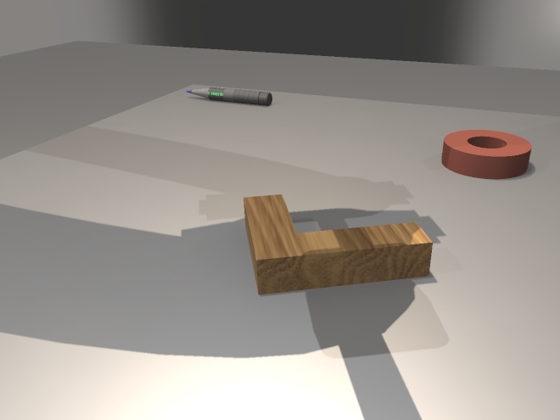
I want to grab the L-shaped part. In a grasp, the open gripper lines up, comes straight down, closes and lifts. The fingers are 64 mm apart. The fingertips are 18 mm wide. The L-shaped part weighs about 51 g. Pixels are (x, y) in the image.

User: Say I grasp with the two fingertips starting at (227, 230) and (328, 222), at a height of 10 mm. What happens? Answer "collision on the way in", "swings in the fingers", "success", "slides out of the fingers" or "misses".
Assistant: success
